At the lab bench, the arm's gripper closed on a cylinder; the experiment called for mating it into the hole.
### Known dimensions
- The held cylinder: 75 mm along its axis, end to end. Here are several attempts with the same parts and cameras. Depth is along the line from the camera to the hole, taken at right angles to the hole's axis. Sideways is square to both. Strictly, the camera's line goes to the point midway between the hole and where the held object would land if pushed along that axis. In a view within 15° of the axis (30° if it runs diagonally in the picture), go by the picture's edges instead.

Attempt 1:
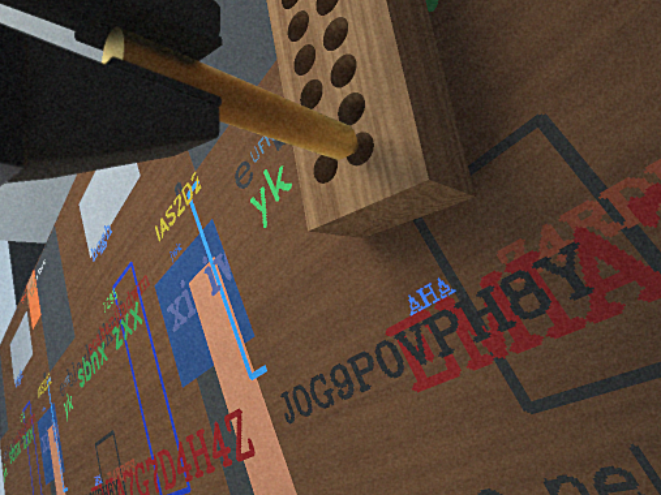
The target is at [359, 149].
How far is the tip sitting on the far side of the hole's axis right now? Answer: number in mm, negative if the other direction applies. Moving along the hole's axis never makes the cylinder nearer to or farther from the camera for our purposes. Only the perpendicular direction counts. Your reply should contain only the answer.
0.1
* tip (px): [353, 146]
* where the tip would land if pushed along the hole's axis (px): [359, 149]
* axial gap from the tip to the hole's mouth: 3.1 mm

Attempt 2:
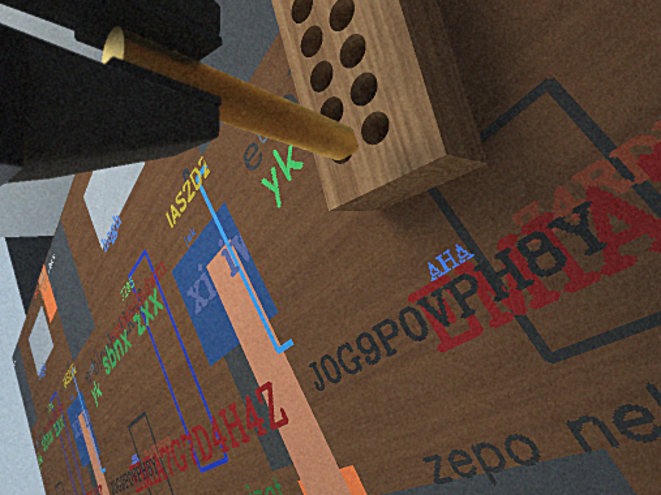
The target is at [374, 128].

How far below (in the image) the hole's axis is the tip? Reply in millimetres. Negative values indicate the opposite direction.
6.8
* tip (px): [352, 147]
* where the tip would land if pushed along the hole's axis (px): [374, 151]
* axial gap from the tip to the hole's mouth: 11.7 mm
